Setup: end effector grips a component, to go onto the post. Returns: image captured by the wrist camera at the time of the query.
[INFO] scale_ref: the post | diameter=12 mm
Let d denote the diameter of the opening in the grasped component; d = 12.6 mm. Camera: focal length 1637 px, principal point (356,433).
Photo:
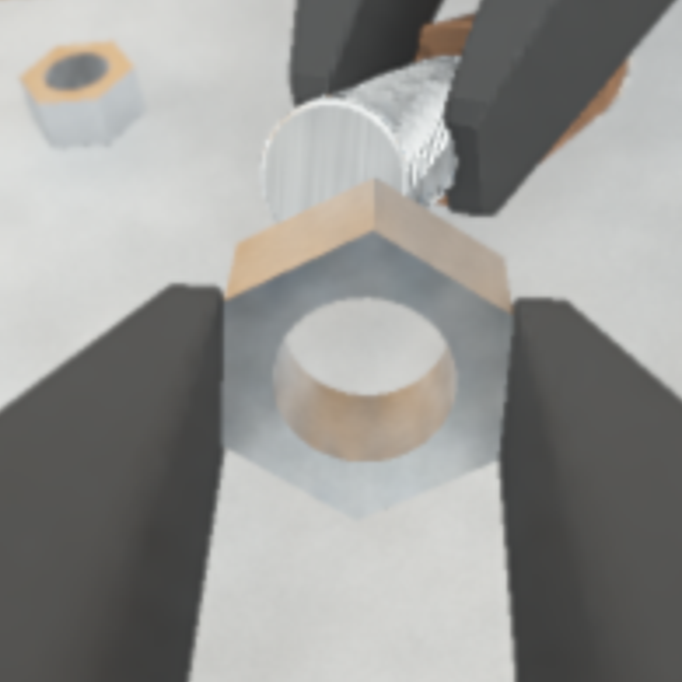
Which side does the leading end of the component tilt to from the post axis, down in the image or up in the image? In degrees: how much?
11° up

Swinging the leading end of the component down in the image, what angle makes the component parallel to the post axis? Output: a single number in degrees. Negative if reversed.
11

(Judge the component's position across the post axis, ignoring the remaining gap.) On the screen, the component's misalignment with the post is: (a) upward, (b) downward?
(b) downward

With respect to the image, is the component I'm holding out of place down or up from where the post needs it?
down

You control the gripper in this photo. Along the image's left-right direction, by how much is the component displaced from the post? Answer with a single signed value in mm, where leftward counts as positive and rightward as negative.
-4 mm

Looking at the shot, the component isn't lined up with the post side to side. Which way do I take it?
Left

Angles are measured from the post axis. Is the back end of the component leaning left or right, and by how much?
Right, 14°
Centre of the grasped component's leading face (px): (366,319)
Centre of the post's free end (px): (332,178)
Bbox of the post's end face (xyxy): [259, 100, 406, 254]
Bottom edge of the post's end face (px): (332,254)
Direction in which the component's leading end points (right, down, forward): [0.02, -0.48, 0.88]
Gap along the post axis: 4 mm
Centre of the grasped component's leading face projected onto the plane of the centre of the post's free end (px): (381,306)
